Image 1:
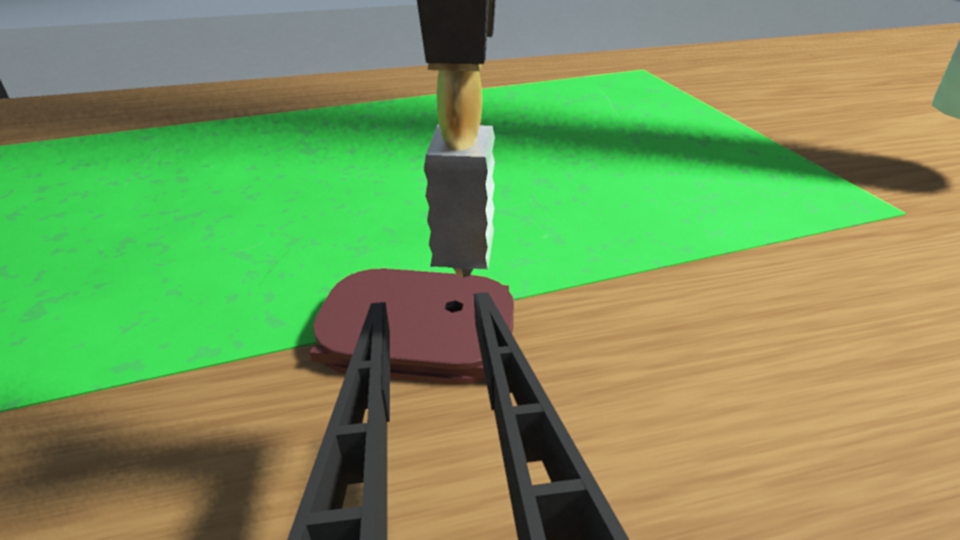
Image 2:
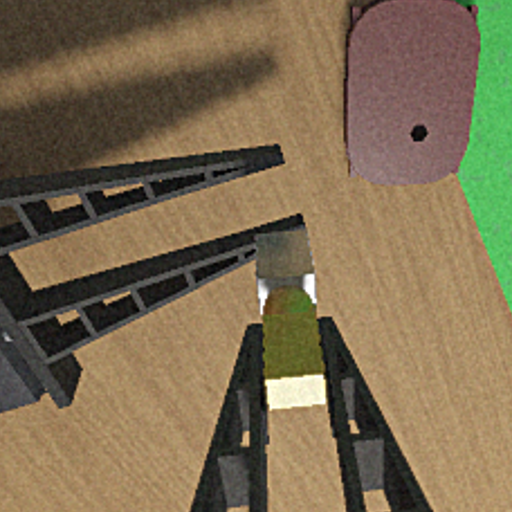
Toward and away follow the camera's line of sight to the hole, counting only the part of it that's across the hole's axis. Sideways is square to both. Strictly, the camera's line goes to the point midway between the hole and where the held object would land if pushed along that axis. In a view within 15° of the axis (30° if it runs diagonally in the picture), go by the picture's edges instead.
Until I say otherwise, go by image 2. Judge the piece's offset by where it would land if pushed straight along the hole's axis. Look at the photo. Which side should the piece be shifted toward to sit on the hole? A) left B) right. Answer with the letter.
B

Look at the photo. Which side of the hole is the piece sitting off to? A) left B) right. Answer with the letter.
A

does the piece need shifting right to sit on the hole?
yes
